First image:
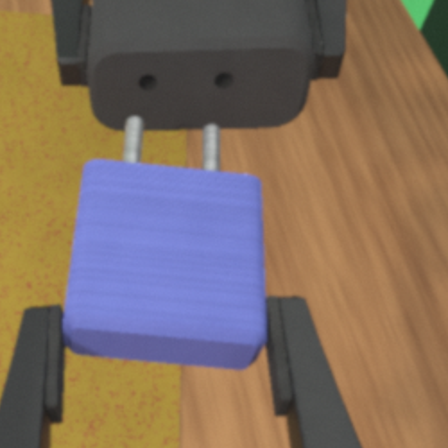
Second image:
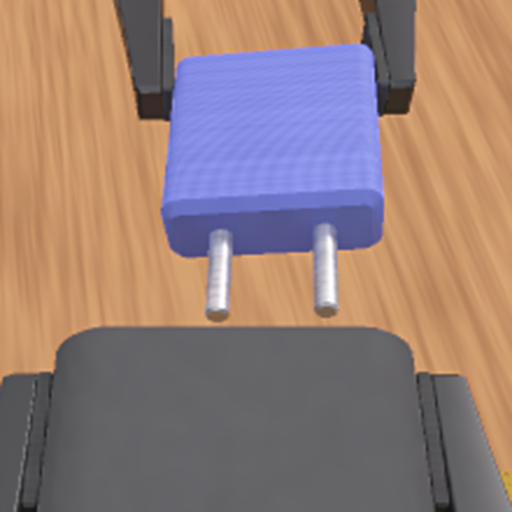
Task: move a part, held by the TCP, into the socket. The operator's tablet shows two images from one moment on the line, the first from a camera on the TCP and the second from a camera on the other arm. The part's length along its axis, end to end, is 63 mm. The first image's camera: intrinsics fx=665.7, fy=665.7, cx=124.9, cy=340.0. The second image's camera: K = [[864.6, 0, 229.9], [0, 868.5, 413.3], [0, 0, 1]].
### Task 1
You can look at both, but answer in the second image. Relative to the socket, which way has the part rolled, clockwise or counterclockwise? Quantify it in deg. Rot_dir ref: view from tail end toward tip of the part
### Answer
Clockwise, 7 degrees
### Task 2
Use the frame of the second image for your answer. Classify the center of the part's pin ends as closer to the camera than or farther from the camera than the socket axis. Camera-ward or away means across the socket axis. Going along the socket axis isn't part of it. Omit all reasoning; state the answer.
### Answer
Farther
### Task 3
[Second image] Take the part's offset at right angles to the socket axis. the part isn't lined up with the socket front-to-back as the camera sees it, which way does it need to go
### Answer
forward, toward the camera
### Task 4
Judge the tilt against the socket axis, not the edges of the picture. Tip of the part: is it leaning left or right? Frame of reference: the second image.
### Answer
Left.
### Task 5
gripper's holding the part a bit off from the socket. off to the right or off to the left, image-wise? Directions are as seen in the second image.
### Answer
to the right
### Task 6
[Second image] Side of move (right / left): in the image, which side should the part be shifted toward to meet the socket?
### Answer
Left
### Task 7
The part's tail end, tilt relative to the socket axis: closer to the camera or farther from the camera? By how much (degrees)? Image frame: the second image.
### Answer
Farther, 1 degree
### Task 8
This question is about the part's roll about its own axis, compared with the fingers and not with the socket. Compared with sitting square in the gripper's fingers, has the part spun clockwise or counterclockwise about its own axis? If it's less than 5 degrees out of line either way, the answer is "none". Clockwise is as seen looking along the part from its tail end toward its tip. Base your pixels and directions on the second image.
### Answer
Clockwise
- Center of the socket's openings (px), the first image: (185, 81)
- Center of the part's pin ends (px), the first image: (173, 125)
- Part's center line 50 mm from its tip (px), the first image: (165, 295)
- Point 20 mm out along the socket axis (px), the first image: (187, 138)
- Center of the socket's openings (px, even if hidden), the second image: (254, 358)
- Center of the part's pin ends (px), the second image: (271, 314)
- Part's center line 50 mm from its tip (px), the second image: (274, 118)
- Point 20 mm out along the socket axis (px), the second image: (252, 263)
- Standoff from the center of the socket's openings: 12 mm
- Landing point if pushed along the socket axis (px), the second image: (273, 371)
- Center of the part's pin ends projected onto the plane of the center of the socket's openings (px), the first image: (173, 93)
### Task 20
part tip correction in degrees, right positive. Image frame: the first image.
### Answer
-2
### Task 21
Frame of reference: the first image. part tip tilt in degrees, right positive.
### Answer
2
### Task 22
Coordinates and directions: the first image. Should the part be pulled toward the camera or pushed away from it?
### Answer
pulled
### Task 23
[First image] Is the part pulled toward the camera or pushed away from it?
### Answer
pushed
